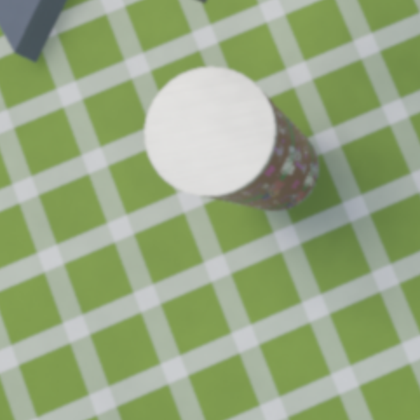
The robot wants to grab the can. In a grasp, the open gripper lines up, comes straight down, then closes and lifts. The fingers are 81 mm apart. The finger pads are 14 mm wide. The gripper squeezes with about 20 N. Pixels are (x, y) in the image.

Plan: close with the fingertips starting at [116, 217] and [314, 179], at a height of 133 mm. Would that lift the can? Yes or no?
No
